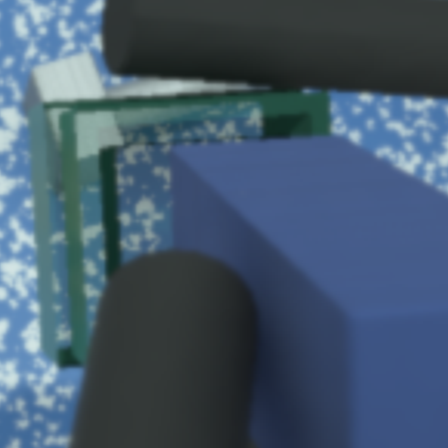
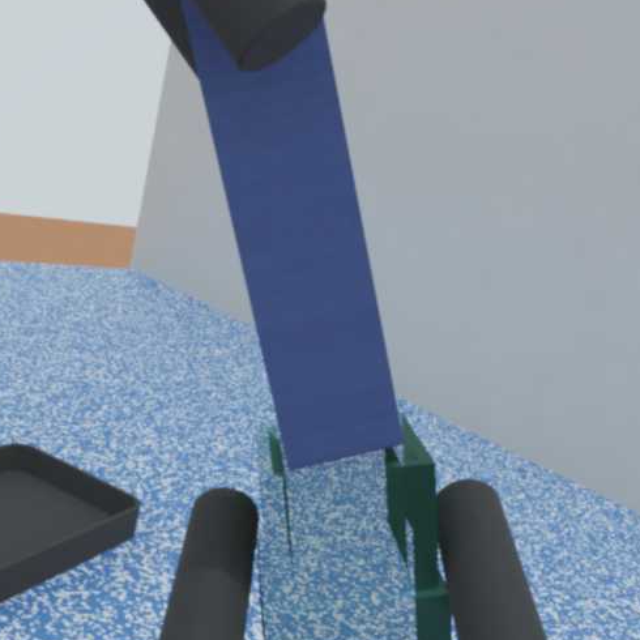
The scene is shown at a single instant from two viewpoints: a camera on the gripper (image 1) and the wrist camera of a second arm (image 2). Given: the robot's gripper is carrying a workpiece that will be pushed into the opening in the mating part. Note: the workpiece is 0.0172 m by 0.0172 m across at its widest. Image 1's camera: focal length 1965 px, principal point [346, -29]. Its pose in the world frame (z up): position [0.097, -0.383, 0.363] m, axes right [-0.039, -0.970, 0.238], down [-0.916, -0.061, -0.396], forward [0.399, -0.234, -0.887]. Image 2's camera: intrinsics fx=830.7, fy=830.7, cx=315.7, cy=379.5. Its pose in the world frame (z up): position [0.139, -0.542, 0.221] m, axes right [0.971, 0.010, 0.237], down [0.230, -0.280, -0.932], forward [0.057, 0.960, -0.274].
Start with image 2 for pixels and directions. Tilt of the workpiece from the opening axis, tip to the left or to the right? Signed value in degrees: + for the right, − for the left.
8

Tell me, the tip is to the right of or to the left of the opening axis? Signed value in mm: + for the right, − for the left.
0.4

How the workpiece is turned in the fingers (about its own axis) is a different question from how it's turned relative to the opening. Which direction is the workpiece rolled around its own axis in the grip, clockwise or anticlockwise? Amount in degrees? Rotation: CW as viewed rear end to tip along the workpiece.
0°

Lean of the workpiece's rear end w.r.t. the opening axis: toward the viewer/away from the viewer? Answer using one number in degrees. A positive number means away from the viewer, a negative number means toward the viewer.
0

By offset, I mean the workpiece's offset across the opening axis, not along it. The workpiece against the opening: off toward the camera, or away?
toward the camera

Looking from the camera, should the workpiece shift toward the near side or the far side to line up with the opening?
Far side
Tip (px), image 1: [257, 226]
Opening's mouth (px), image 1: [212, 228]
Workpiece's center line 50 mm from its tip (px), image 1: [374, 333]
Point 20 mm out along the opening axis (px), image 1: [247, 233]
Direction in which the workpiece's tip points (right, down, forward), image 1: [-0.22, -0.03, 0.98]
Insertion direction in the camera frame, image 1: [-0.22, 0.10, 0.97]
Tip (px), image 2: [339, 439]
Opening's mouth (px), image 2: [337, 442]
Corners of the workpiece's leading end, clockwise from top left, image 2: [282, 435], [384, 412], [404, 445], [288, 471]
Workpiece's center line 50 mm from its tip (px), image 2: [269, 106]
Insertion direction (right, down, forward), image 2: [0.06, 0.96, 0.26]
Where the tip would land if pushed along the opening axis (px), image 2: [340, 451]
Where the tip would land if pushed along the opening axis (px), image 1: [254, 225]
